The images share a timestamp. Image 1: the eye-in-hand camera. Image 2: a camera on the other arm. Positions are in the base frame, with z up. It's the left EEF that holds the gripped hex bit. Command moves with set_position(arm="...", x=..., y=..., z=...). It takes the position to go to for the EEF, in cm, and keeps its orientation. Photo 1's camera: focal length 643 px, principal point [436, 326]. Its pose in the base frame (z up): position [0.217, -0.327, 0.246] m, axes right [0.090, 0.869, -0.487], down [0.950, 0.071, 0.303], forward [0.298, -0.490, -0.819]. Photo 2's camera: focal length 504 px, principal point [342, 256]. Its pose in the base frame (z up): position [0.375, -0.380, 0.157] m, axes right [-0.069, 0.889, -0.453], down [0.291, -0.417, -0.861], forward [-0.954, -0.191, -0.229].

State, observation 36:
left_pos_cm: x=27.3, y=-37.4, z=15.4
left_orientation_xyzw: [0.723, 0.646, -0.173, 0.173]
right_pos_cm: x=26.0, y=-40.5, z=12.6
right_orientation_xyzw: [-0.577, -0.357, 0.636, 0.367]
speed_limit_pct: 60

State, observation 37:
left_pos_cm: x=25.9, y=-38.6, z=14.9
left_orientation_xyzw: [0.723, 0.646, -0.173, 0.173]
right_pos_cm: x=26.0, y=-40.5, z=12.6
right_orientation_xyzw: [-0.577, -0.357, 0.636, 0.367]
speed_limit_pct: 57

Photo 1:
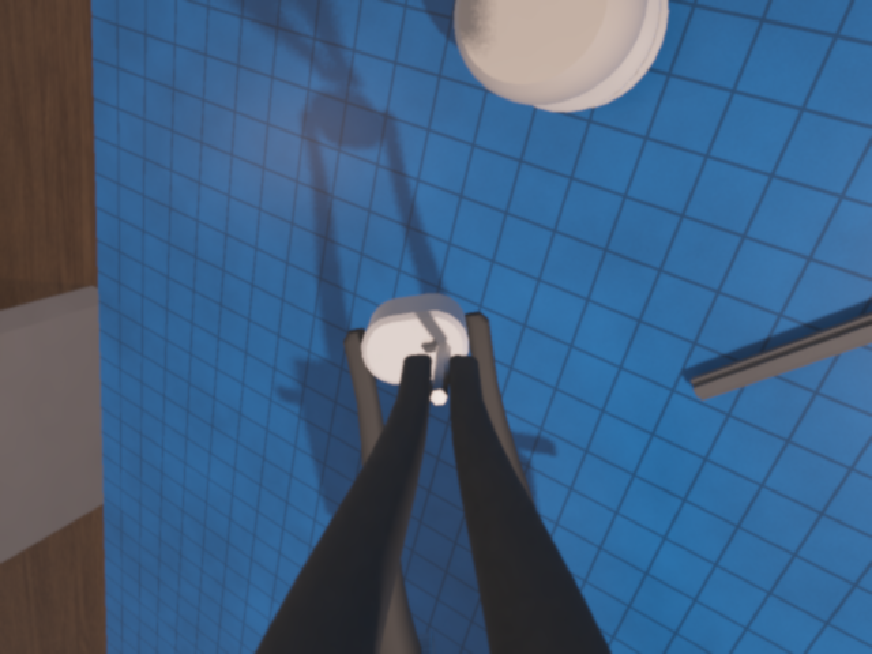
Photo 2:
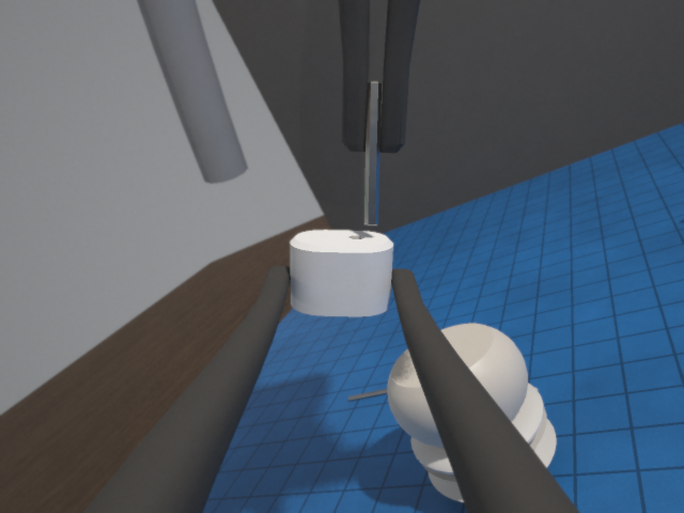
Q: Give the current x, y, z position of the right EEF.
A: x=26.0, y=-40.5, z=12.6

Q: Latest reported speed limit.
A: 57%

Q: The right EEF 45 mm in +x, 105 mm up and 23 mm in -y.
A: set_position(arm="right", x=30.5, y=-42.8, z=23.1)
